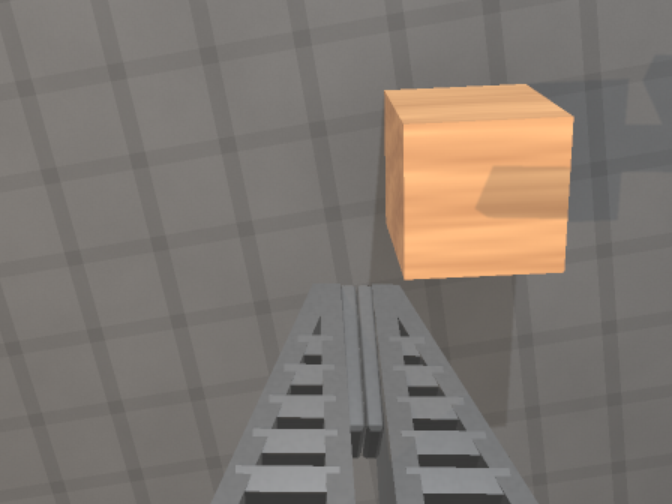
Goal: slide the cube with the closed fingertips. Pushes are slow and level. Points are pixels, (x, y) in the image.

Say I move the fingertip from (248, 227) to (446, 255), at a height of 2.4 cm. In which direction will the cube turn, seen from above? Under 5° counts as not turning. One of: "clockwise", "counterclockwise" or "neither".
counterclockwise
